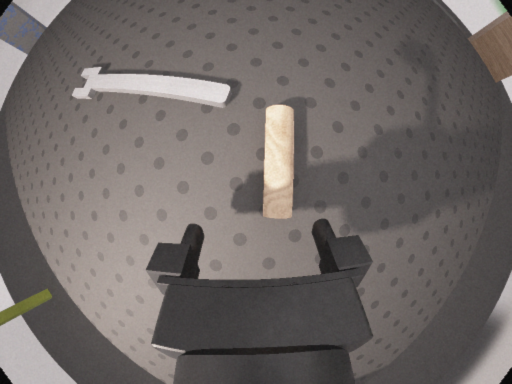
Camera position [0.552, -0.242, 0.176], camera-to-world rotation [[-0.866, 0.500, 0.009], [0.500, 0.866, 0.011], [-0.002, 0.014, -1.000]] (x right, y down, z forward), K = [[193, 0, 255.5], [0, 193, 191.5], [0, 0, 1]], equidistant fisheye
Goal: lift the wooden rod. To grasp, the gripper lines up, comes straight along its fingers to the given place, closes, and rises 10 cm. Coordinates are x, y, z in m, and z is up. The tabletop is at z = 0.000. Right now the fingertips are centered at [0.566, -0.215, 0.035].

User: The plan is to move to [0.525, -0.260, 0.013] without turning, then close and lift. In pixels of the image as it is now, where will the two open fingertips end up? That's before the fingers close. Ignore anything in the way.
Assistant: [225, 157] and [318, 154]

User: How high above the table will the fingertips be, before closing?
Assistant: 0.013 m

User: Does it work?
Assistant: Yes.

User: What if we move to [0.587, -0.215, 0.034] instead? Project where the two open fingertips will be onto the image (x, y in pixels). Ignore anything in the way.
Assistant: [183, 242] and [287, 240]

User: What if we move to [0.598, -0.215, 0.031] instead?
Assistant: [174, 247] and [274, 246]

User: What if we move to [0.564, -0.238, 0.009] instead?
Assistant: [200, 202] and [293, 198]
